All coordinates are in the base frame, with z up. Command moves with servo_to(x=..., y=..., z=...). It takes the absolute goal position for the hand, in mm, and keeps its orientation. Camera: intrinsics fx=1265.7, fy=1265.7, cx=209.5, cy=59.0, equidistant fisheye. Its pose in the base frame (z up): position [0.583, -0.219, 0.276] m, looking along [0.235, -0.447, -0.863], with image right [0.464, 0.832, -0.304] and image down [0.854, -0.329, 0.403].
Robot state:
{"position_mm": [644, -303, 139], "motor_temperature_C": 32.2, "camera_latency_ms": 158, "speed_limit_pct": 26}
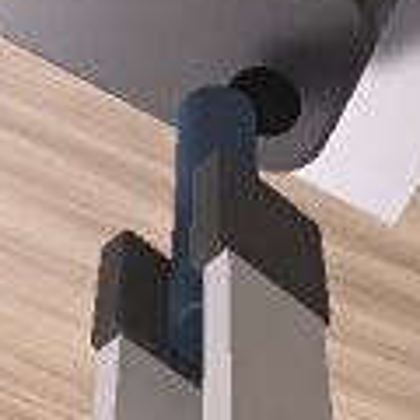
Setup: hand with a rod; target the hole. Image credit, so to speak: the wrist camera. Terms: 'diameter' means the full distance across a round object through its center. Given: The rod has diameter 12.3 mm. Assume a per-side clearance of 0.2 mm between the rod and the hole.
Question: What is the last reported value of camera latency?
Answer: 158 ms
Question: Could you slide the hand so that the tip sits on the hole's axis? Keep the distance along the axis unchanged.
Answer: servo_to(x=647, y=-299, z=139)
